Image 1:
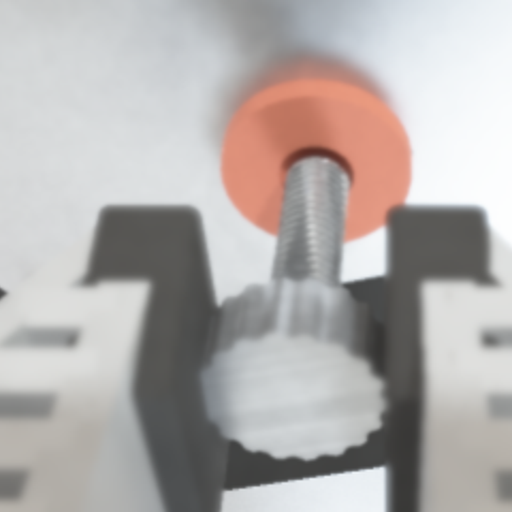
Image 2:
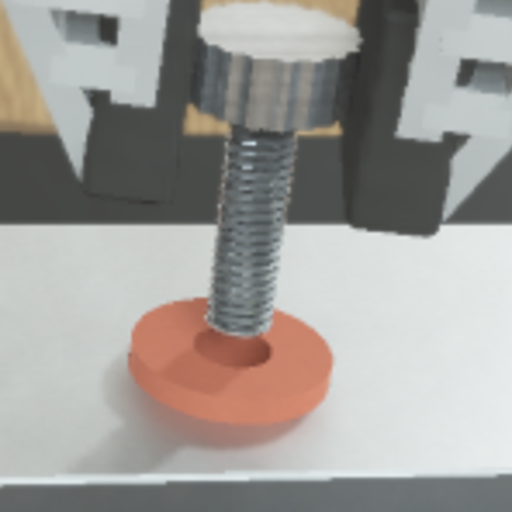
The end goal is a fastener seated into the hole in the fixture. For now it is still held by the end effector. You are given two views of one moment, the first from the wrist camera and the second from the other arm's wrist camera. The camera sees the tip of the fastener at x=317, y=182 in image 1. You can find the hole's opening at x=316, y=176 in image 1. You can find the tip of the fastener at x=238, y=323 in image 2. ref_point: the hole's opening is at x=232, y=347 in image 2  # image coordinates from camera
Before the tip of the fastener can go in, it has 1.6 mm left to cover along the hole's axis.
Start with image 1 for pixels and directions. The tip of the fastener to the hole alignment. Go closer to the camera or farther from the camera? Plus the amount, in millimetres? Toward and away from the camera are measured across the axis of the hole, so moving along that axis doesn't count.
Farther, 1 mm
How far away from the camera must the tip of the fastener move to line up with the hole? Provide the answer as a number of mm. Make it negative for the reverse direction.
1
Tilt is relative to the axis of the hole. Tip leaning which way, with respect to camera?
Away from the camera.
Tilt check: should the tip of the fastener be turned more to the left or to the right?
left
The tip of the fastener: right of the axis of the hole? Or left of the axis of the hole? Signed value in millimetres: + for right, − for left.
0
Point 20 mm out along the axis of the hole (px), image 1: x=304, y=375
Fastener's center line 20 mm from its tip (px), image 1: x=294, y=376
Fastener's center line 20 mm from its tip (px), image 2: x=272, y=60
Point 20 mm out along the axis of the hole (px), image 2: x=274, y=93
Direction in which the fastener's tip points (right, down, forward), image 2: [-0.06, 0.84, 0.54]
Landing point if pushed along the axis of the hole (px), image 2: x=234, y=342
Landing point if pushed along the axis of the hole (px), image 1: x=318, y=168
